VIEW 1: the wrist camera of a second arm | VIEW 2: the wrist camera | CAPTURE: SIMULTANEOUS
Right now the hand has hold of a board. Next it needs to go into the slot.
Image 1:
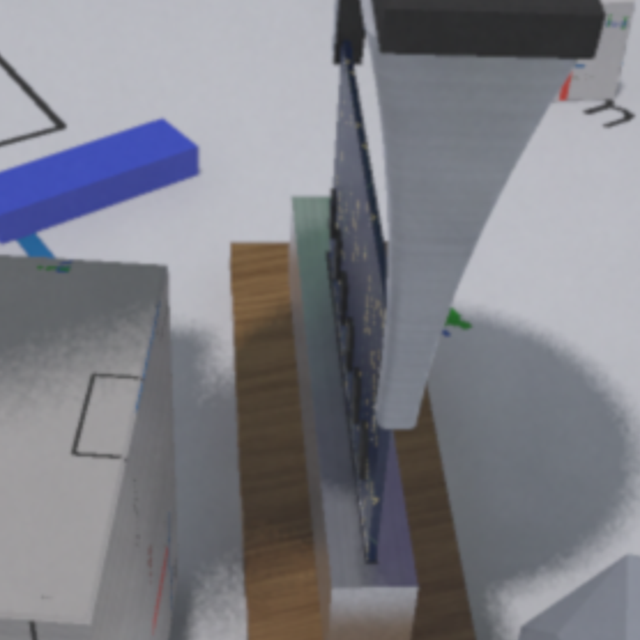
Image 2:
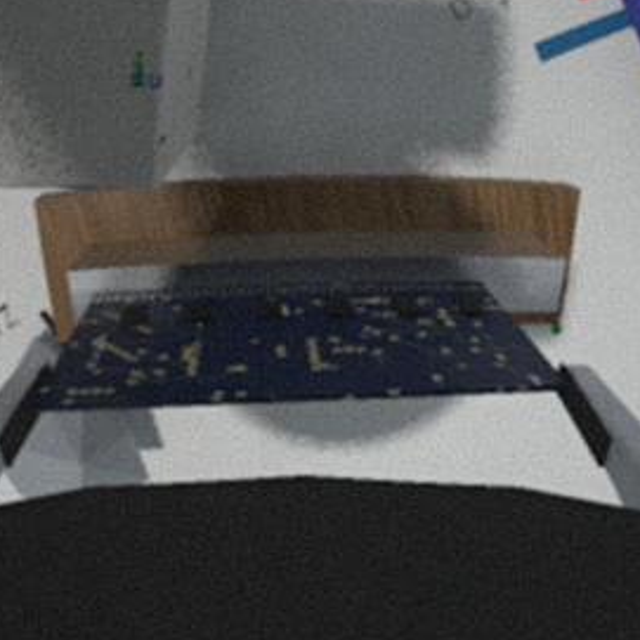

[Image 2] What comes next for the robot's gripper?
It's lined up and straight, so push it straight in.
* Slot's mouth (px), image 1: (348, 388)
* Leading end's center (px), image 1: (349, 388)
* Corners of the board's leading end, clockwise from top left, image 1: (329, 257), (336, 257), (374, 552), (365, 552)
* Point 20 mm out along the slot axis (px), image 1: (355, 303)
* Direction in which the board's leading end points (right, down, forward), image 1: [-0.02, 0.70, 0.71]
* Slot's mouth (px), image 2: (290, 288)
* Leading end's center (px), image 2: (290, 289)
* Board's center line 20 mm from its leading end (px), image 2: (296, 325)
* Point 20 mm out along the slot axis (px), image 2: (296, 324)
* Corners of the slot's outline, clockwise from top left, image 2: (99, 293), (477, 280), (476, 289), (101, 302)
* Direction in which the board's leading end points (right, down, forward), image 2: [-0.08, -0.52, 0.85]
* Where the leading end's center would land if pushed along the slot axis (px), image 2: (290, 288)
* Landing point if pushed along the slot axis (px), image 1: (349, 389)
